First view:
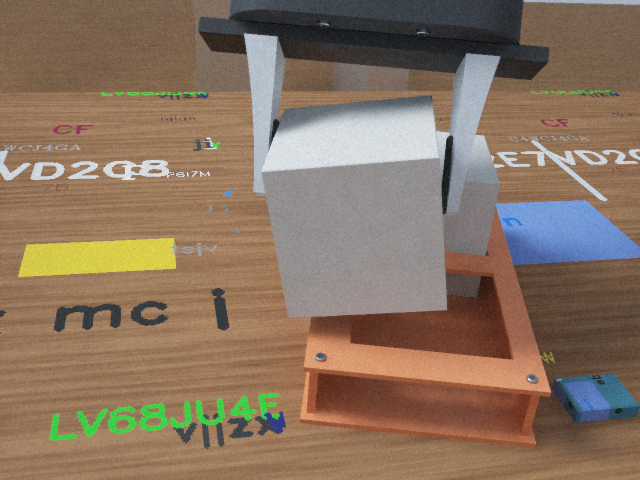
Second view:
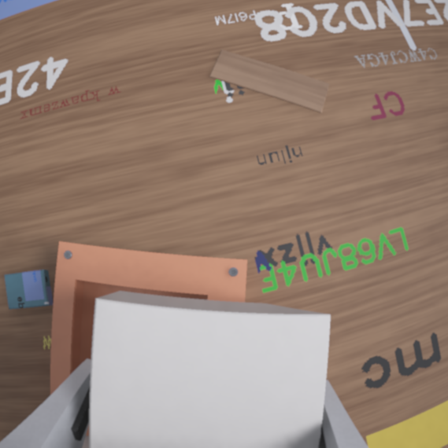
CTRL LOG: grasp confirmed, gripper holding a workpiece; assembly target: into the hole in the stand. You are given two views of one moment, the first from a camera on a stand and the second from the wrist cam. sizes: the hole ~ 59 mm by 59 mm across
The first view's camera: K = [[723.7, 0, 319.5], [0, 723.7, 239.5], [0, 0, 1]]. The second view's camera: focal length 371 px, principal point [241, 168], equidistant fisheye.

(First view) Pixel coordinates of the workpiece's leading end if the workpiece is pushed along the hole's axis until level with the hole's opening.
[365, 299]
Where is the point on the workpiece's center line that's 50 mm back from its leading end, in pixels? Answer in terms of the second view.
[206, 412]
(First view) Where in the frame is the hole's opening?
[427, 305]
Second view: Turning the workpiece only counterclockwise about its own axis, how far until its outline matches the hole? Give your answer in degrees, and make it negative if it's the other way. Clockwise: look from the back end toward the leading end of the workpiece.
1
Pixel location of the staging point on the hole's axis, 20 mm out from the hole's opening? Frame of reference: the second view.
[121, 365]
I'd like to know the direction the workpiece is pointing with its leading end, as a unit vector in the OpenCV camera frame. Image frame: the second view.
[-0.22, 0.29, 0.93]
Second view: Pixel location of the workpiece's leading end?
[188, 369]
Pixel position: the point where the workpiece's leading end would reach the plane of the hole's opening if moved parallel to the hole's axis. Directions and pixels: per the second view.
[191, 361]
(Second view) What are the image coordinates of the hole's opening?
[134, 355]
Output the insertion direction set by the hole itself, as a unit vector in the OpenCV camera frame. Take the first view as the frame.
[-0.07, 0.87, 0.49]
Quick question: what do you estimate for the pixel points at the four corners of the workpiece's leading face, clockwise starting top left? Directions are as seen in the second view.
[120, 290], [264, 303], [255, 433], [112, 428]
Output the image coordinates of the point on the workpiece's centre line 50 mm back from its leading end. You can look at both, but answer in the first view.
[355, 153]
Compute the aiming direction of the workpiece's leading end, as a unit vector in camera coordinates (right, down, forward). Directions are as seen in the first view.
[0.13, 0.86, 0.50]
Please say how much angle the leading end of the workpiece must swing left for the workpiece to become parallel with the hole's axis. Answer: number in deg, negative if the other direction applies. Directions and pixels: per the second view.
-11
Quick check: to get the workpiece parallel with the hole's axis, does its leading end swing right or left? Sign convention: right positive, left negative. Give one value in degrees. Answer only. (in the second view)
11
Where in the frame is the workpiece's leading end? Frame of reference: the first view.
[369, 271]
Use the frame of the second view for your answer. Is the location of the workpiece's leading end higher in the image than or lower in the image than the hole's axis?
Lower
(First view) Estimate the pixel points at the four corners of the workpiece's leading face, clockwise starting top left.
[305, 239], [438, 230], [447, 310], [288, 318]
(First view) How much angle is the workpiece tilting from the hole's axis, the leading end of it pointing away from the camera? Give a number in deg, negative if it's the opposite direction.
2
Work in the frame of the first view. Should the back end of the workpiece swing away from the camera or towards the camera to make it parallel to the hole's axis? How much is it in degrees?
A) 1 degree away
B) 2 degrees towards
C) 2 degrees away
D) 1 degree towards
C
